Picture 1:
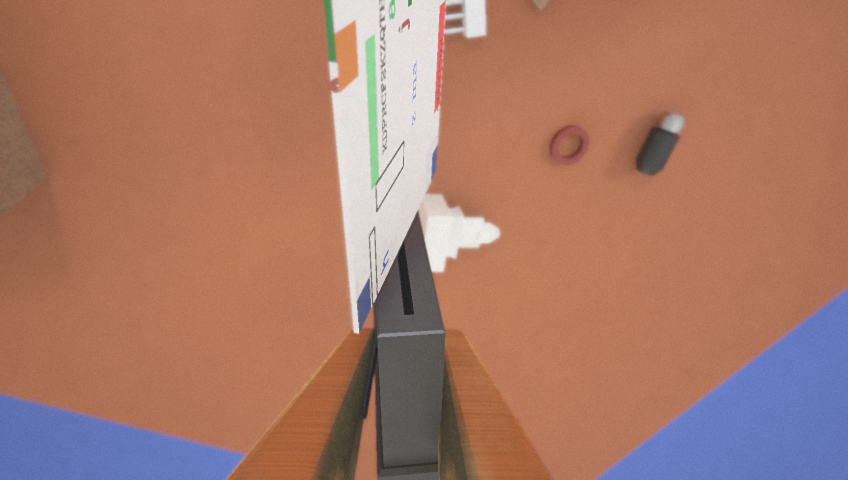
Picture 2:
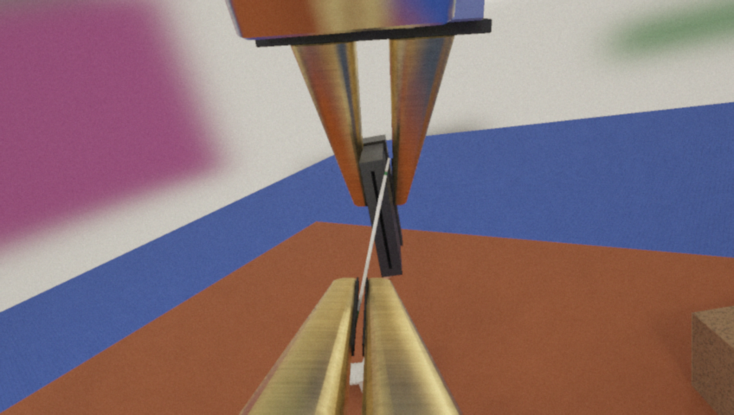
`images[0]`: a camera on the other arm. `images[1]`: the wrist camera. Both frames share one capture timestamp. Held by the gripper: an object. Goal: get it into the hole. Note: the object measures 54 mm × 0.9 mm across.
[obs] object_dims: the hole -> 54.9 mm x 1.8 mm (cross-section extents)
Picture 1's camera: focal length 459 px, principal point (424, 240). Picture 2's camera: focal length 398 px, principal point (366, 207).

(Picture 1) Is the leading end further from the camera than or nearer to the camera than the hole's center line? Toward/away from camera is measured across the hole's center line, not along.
nearer
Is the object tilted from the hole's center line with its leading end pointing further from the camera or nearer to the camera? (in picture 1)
further
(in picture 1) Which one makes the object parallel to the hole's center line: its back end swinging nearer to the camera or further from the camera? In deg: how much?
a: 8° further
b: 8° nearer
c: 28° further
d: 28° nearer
a
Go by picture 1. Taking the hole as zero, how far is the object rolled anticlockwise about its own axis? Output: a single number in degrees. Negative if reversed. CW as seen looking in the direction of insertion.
-21
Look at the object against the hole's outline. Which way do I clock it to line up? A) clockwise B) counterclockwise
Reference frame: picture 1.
B
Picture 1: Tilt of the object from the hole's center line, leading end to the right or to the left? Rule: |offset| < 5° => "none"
none
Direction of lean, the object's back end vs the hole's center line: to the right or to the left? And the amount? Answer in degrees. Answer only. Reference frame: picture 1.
right, 1°
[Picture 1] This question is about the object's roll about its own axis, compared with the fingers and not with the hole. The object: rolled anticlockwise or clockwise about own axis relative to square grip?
clockwise
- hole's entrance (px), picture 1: (399, 236)
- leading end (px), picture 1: (403, 235)
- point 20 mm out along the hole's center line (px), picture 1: (397, 151)
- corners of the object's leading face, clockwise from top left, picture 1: (431, 173), (434, 174), (362, 328), (357, 327)
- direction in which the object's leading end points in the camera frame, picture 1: [-0.04, 0.78, 0.63]
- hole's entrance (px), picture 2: (381, 222)
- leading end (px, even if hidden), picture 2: (378, 212)
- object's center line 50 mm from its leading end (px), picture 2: (371, 245)
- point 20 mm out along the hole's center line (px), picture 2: (381, 240)
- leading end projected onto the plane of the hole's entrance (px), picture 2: (378, 208)
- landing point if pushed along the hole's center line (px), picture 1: (404, 254)
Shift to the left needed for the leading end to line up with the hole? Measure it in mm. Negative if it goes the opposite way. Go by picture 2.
-2.1
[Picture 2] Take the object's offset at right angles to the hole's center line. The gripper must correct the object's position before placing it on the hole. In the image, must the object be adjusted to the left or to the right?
To the right
